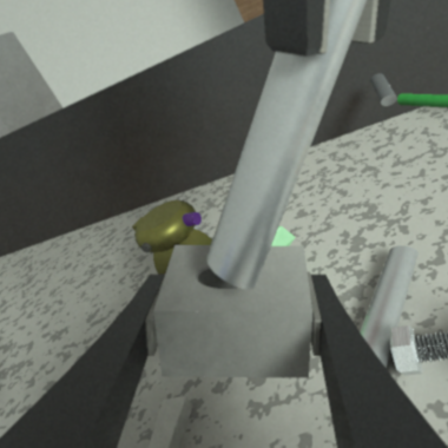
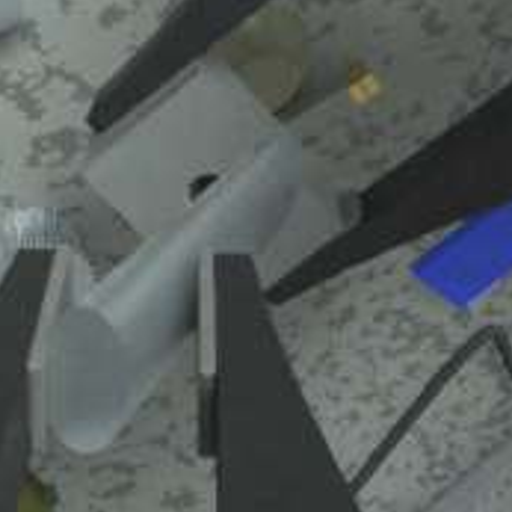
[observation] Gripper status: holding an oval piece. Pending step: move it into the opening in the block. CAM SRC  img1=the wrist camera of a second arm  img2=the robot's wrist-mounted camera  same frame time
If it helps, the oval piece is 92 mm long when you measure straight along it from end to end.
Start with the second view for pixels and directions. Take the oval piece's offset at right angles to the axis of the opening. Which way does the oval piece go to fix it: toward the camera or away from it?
Away from the camera, 10 mm.
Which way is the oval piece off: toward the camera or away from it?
Toward the camera, 10 mm.
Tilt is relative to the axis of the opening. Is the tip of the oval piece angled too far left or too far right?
Too far right
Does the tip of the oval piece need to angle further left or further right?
Further left
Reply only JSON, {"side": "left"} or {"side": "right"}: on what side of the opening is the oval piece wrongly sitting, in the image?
{"side": "right"}
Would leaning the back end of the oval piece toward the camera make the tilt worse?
Yes
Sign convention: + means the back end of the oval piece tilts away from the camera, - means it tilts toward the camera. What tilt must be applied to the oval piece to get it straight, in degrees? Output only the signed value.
+12
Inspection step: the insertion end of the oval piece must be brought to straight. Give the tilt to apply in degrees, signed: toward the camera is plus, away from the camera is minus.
12°
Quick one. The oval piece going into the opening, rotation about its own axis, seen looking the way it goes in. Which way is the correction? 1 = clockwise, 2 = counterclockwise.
2
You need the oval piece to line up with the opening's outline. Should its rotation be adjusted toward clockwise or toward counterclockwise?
It should be adjusted toward counterclockwise.
